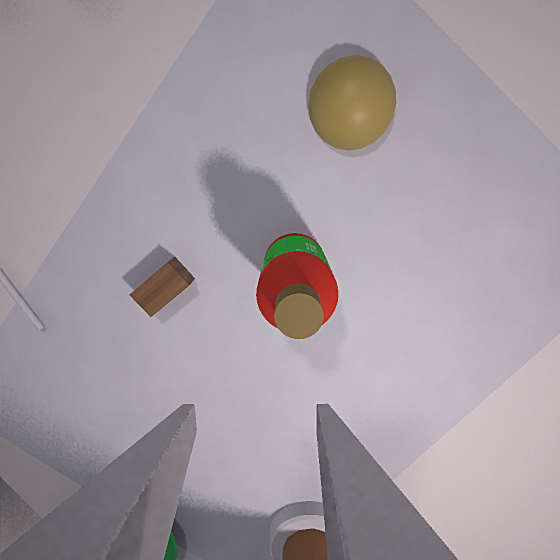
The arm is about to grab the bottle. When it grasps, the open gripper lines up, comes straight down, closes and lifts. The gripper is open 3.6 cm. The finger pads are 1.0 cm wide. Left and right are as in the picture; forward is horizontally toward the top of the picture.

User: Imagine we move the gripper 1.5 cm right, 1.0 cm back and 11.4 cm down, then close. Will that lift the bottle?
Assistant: Yes.
